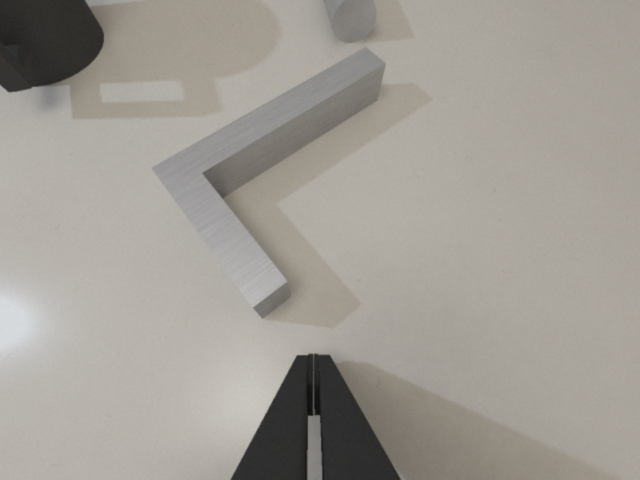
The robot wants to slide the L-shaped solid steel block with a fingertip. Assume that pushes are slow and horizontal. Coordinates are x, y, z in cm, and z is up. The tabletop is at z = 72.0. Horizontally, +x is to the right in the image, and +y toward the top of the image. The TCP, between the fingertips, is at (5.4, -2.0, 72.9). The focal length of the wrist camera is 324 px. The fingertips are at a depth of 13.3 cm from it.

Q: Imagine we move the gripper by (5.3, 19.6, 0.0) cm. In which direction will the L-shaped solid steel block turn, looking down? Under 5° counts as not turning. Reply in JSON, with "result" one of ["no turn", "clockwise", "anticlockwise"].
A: {"result": "no turn"}
